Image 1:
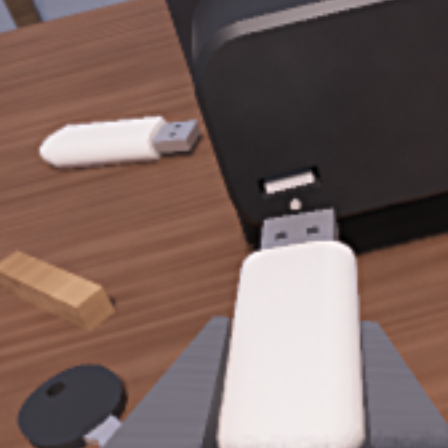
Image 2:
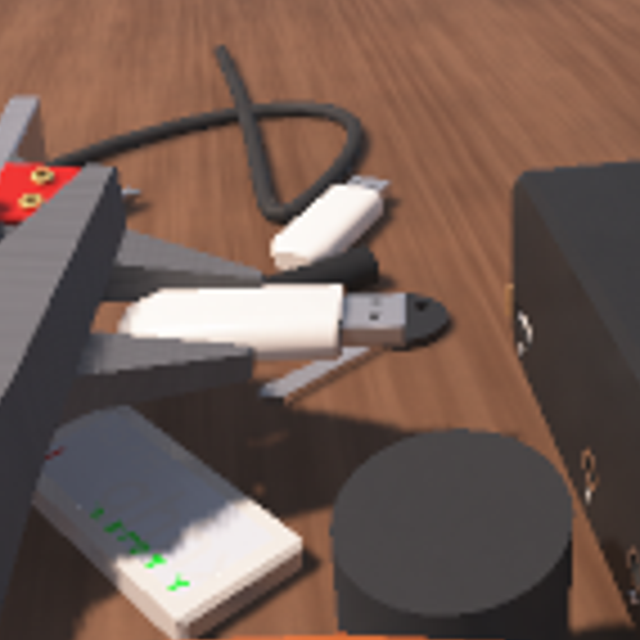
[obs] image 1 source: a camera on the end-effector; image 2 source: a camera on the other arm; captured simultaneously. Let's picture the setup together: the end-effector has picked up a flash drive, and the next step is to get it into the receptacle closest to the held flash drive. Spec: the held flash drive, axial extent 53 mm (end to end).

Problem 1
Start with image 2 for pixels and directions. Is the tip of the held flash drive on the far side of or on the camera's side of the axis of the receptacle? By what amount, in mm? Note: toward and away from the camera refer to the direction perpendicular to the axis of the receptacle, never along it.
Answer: Camera's side, 3.1 mm

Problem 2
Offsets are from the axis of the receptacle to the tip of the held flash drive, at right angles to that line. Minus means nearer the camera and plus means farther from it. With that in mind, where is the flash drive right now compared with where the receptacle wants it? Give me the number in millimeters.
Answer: -3.1 mm

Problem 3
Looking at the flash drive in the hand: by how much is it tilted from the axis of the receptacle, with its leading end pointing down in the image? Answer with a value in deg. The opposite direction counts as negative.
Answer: 4.7

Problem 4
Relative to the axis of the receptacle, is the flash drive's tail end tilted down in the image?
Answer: No

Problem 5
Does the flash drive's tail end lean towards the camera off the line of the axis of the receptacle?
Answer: No

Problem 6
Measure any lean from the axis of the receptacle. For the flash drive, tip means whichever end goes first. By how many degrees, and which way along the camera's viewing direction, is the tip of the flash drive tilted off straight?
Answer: 7.7° toward the camera

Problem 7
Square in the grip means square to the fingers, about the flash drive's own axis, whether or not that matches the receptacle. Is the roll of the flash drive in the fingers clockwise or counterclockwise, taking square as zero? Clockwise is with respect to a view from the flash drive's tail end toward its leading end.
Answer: Counterclockwise
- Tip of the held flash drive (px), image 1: (301, 224)
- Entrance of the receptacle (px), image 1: (289, 182)
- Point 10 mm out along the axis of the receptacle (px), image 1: (295, 208)
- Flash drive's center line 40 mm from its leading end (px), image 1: (292, 402)
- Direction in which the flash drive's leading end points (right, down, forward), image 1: [-0.02, -0.68, 0.73]
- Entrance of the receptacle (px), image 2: (523, 325)
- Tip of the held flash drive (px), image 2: (405, 318)
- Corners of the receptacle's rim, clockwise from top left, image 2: (516, 299), (531, 331), (530, 352), (515, 319)
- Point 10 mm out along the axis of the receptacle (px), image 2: (473, 331)
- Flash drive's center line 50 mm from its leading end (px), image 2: (139, 328)
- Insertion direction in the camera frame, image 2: [0.98, -0.09, 0.19]
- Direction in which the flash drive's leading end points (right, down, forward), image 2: [1.00, -0.03, 0.05]
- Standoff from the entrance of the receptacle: 23.1 mm
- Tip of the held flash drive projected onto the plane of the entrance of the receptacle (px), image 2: (524, 304)
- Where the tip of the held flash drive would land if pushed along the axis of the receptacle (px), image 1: (286, 160)

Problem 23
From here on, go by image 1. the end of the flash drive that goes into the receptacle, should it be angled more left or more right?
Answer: left

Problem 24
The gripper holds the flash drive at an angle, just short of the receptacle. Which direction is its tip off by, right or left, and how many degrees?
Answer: Right, 9.0 degrees

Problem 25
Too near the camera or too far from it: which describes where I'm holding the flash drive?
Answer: Too near the camera.
